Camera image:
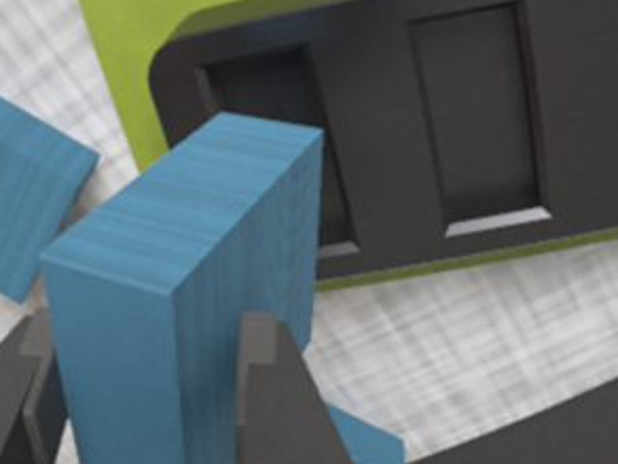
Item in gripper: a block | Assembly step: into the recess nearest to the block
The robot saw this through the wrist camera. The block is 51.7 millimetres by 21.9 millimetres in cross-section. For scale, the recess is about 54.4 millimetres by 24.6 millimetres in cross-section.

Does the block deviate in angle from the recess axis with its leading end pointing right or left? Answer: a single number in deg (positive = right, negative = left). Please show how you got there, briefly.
Leading end at [269, 232]
50 mm back along its center line: [152, 371]
If it were straight, that would be at [236, 391]
The difference has a component of 88.2 px left
At about 6.18 px/mm, that's 88.2 / 6.18 = 14.3 mm
Its rear end leans asin(14.3 / 50) = 17° that way, so its leading end points right
So: +17
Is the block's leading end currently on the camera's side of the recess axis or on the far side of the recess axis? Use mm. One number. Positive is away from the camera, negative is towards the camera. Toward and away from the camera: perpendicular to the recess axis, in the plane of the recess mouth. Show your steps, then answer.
Leading end at [269, 232], recess at [280, 163]
Gap along the axis ≈ 30.5 mm
Pushed straight in, it lands at [282, 169]
Its miss has a component of 6.0 px away from the camera
Scale that way ≈ 3.59 px/mm
Offset = 6.0 / 3.59 = 1.7 mm
So: +1.7
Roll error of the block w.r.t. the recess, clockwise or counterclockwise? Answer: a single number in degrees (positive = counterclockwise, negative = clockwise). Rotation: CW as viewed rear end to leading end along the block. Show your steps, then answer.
Across its leading end, its midline runs from [225, 222] to [315, 242]
Matched to the recess, that would run from [227, 233] to [314, 230]
So it's rolled about 16° clockwise
So: -16
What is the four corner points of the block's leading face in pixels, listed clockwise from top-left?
[224, 114], [321, 130], [309, 336], [227, 314]
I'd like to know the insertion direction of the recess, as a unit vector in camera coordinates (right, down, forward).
[0.11, -0.46, 0.88]
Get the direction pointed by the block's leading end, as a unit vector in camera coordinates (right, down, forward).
[0.39, -0.41, 0.82]
